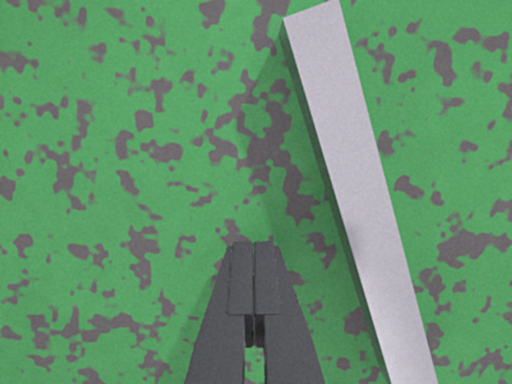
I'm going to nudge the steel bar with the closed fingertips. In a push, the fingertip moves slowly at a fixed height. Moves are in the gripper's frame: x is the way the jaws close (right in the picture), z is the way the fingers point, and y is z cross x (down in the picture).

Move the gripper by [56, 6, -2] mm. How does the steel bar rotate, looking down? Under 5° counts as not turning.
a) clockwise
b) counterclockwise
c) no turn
b
